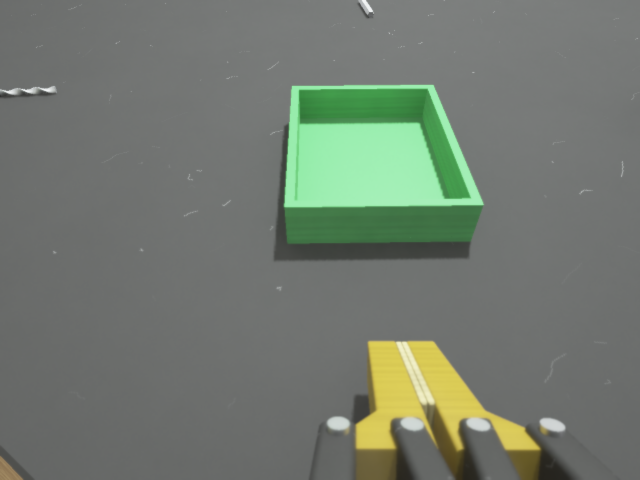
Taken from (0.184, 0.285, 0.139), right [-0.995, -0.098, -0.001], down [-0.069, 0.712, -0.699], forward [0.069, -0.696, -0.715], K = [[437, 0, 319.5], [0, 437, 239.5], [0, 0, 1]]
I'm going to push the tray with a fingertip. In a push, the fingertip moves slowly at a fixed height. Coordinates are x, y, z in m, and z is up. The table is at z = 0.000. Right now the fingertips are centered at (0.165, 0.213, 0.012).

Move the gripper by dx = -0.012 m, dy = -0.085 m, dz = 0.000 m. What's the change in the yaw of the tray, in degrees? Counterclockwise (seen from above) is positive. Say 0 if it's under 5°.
7

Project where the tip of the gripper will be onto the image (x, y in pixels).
(421, 193)

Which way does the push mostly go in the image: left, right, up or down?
up

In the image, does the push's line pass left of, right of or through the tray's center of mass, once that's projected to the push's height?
Right of it

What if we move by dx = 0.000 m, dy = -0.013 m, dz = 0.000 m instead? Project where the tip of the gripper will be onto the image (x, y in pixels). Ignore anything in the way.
(399, 326)
